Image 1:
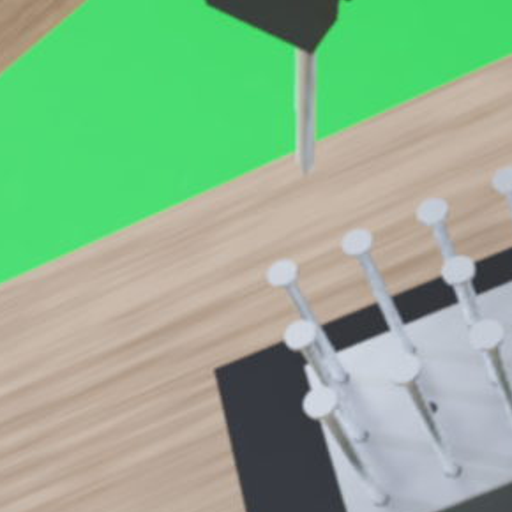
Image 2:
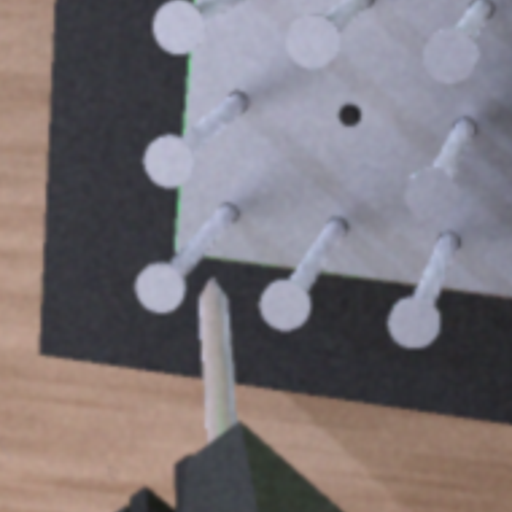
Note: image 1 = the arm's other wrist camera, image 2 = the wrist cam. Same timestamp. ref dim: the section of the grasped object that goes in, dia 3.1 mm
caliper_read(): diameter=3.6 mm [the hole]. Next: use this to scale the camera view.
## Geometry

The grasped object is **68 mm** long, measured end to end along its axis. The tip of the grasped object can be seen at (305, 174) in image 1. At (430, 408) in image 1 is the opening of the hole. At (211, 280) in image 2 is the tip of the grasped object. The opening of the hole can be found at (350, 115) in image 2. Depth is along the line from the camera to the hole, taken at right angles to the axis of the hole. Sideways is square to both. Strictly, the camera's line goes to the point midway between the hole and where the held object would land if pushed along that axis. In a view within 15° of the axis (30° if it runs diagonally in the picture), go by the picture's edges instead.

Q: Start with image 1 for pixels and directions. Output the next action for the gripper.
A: Tilt the grasped object's back end 14° left and 16° farther from the camera, pivoting on its tip. Shift the grasped object 2 mm right and 2 mm farther from the camera. Then guide it straight in.
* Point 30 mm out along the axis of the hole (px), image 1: (396, 339)
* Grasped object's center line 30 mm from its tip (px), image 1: (305, 65)
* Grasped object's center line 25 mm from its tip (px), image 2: (220, 408)
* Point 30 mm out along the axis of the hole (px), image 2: (316, 155)
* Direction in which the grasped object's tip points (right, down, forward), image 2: [0.00, -0.63, 0.78]
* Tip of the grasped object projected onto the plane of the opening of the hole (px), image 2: (337, 128)
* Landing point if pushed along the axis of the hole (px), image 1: (426, 418)

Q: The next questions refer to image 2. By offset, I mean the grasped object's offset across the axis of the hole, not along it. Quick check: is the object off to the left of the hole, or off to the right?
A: It's off to the left.

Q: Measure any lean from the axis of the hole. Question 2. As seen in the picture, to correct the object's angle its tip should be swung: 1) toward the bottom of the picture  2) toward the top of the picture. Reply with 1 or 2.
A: 1
